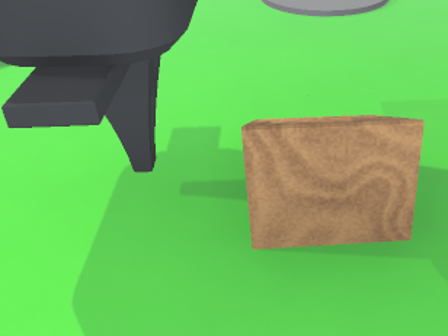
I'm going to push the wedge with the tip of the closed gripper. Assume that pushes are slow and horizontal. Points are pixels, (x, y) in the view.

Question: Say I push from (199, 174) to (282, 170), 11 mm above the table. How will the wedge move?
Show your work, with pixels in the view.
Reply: In the view, it goes mostly right.
The center of mass is at (324, 157). Projected to the push's height, it's at (324, 167).
The push's line passes through the center of mass.
Pushing right, through the center of mass, slides it with almost no turn.
Answer: It slides along with almost no turn.
